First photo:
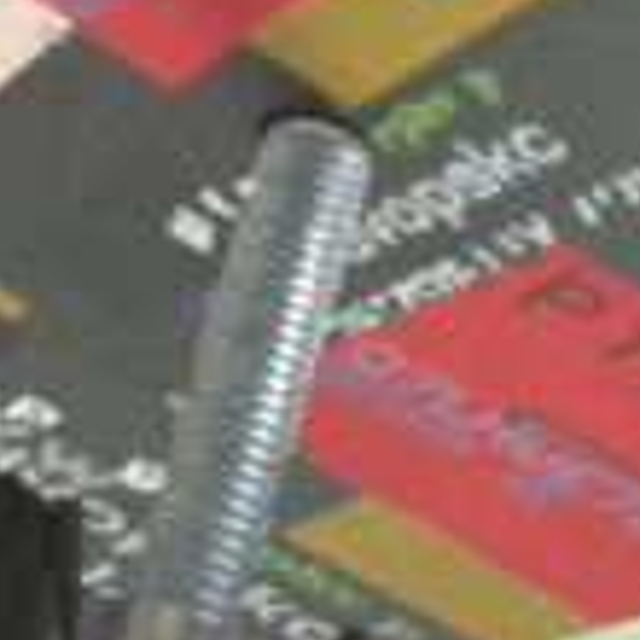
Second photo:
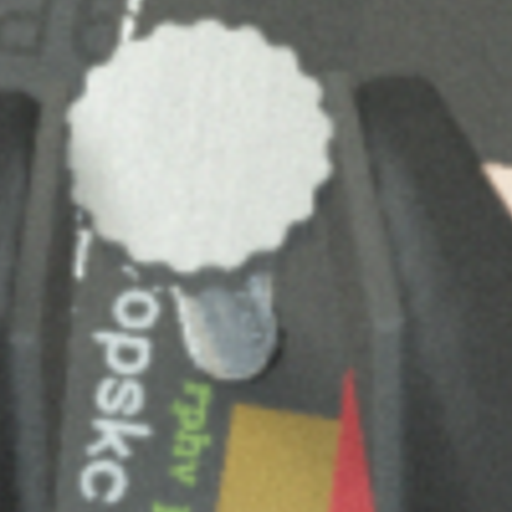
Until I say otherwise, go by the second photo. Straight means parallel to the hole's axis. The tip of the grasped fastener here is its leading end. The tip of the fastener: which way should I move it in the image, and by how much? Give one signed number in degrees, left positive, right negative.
3°
